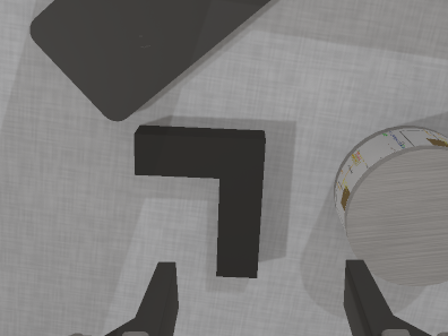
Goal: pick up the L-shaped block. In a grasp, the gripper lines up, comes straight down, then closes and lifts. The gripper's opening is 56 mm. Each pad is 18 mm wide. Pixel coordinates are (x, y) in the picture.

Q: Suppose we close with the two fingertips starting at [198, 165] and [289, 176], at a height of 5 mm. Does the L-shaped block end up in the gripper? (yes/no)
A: no
